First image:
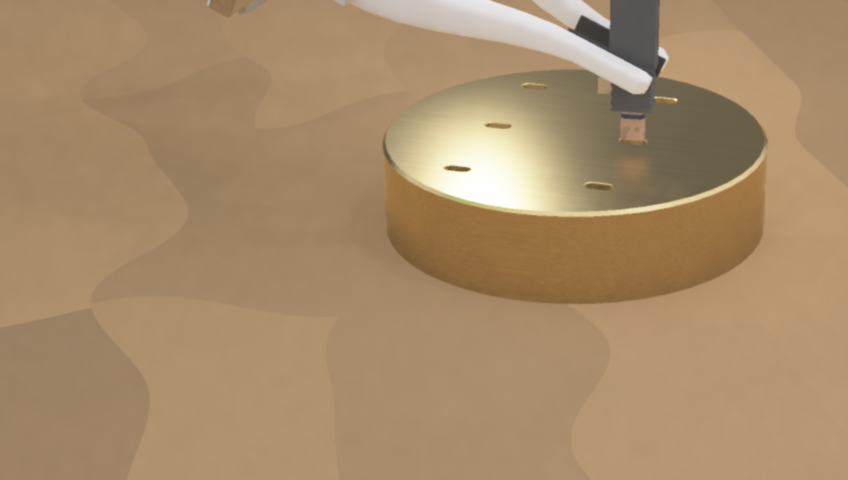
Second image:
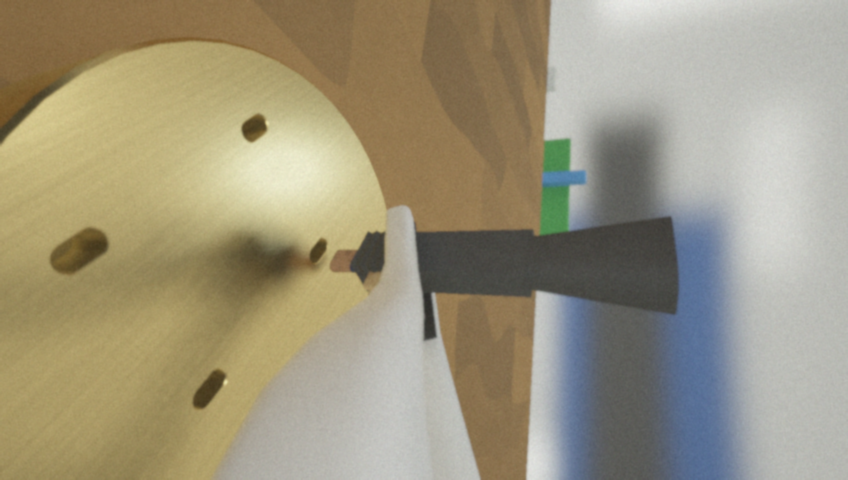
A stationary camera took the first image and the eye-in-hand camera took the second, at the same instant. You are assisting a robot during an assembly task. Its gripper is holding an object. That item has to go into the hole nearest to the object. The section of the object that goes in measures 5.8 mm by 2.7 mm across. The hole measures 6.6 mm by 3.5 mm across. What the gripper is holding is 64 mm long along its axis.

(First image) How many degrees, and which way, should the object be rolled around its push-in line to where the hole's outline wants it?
6.9° clockwise.
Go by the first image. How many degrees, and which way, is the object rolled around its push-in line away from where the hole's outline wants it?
6.9° counterclockwise.
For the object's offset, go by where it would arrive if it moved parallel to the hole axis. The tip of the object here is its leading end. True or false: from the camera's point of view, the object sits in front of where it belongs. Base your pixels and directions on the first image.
True
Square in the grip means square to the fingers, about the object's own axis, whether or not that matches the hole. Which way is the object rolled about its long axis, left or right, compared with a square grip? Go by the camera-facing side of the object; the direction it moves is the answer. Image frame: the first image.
right
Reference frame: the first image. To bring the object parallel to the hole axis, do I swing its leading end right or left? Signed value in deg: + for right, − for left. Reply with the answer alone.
0.0
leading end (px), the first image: (632, 138)
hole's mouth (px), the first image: (633, 141)
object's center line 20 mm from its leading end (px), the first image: (634, 58)
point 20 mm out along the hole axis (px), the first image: (634, 62)
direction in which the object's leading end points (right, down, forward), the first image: [0.03, 0.91, 0.41]
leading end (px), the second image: (335, 260)
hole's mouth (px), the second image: (319, 250)
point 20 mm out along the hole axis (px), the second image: (401, 251)
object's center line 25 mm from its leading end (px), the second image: (441, 261)
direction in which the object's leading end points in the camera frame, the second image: [-0.91, 0.01, 0.42]
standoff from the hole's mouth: 2.2 mm
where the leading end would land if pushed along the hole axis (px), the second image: (327, 260)
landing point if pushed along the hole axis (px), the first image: (632, 146)
